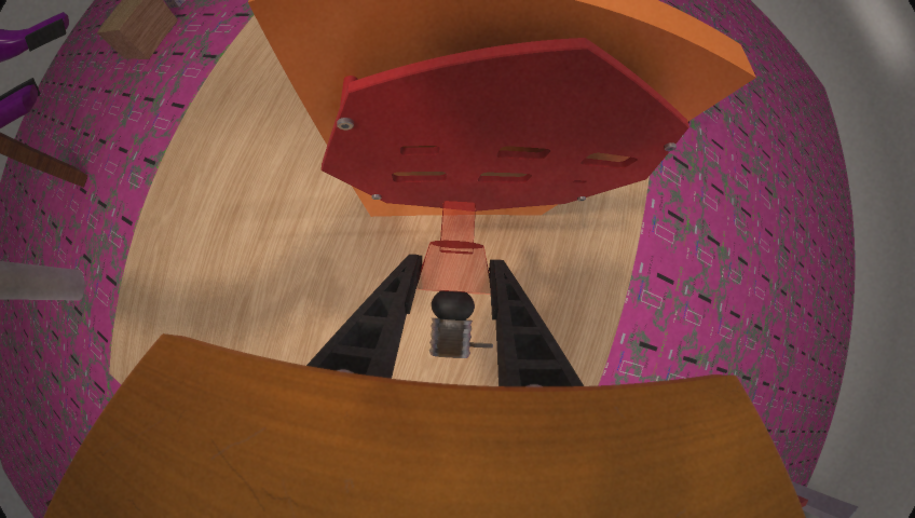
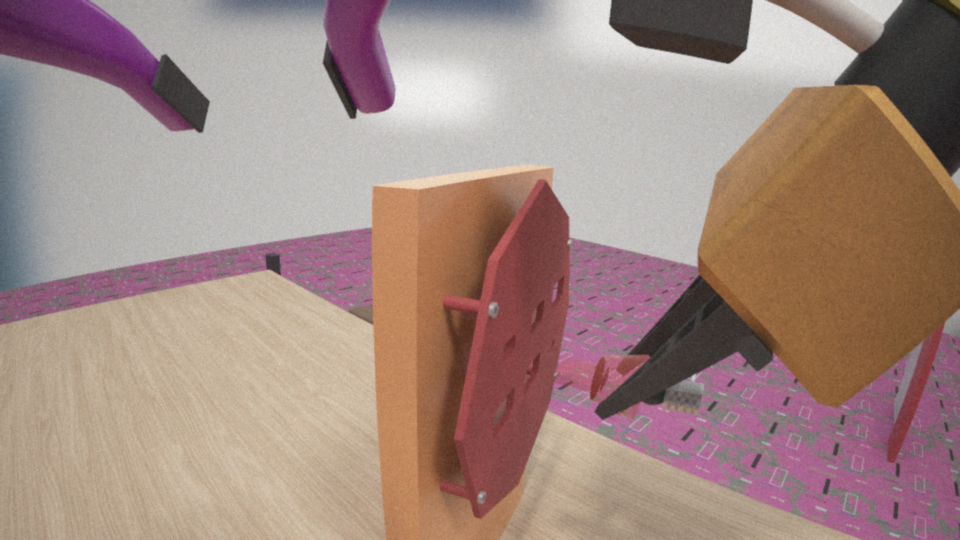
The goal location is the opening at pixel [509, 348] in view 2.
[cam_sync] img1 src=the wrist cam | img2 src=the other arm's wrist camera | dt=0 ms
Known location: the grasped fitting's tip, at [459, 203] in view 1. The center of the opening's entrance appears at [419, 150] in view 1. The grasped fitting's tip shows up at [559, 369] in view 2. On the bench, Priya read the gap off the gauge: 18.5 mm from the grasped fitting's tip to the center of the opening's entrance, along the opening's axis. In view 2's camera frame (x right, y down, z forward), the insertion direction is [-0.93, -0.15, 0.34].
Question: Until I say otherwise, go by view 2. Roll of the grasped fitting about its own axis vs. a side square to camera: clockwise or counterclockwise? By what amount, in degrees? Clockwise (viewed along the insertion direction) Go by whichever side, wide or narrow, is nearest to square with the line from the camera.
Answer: 34° counterclockwise
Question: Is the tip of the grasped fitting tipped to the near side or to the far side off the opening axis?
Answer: far side
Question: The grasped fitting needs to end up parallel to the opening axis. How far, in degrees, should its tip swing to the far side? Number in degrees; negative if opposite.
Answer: -6
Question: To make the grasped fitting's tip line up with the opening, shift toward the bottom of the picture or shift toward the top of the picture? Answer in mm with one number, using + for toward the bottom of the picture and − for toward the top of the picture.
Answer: -4.4
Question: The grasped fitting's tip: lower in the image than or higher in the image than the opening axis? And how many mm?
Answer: 4.4 mm lower
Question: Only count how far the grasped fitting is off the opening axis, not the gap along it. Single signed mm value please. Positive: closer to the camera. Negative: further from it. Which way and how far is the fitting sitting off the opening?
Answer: -20.5
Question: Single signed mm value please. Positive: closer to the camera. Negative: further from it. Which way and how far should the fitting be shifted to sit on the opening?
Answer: 20.5
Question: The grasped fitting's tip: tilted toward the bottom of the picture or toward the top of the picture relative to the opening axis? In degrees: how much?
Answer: 1° up
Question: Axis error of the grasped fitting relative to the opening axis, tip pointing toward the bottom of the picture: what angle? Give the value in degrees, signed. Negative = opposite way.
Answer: -1
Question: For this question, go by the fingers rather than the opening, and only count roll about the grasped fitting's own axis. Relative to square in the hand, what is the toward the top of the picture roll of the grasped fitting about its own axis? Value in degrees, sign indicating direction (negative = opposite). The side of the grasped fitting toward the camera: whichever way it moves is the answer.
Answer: 0
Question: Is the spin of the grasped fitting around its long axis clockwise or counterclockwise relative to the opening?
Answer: counterclockwise
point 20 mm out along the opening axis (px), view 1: [420, 199]
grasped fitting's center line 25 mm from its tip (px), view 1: [455, 263]
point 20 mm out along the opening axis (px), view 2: [557, 358]
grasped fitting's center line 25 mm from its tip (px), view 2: [614, 381]
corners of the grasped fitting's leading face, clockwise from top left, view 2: [564, 356], [564, 368], [554, 383], [554, 370]
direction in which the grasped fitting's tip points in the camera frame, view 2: [-0.89, -0.15, 0.44]
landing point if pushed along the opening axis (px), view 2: [519, 361]
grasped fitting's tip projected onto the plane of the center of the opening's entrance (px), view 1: [458, 163]
